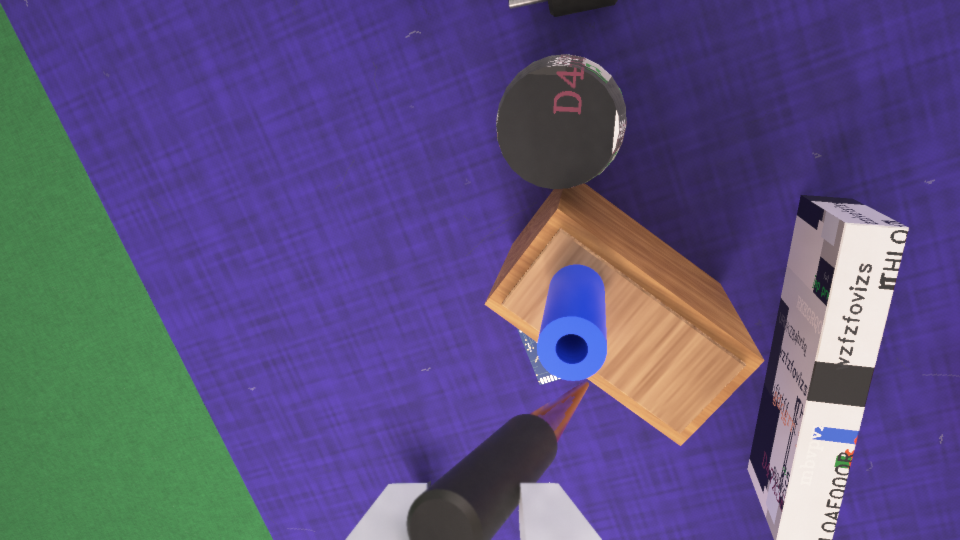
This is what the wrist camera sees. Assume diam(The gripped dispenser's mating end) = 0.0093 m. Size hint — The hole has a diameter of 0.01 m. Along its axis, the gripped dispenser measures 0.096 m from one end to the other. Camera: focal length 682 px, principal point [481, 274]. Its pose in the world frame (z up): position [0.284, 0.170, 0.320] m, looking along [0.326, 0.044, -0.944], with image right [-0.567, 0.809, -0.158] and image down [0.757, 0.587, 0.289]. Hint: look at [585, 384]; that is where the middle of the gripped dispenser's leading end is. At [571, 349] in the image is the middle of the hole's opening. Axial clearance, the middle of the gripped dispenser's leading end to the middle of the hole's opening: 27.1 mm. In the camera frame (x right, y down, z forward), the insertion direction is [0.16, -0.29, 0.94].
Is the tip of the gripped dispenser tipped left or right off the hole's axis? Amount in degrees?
right, 12°

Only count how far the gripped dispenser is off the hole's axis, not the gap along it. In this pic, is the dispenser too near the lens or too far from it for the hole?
Too near

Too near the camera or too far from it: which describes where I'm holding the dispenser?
Too near the camera.

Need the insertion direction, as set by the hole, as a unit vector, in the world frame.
[0.00, 0.00, -1.00]

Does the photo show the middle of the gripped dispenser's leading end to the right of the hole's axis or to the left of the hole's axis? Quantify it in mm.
right, 4.5 mm

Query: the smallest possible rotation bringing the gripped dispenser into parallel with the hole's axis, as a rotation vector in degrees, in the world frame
[-17, 4, 0]

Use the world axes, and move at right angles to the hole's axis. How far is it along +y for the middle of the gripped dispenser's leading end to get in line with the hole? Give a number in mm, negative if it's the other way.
-2.8

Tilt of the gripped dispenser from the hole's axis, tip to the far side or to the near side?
far side

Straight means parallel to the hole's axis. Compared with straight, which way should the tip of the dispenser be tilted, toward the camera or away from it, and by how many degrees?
Toward the camera, 13°

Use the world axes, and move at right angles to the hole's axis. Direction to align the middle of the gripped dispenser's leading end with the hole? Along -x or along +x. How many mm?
+x, 3.9 mm

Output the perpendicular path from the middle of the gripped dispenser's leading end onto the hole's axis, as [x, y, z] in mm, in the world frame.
[3.9, -2.8, 0.0]

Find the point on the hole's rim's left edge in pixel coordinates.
[555, 347]

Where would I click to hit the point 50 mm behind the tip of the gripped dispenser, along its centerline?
[534, 437]

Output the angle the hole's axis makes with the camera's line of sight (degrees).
23°

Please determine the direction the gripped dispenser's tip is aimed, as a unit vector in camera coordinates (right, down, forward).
[0.35, -0.06, 0.94]

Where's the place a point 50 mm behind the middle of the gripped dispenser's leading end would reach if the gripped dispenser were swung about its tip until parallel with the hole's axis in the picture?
[582, 495]

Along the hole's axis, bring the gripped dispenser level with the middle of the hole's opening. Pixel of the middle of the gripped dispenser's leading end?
[586, 345]
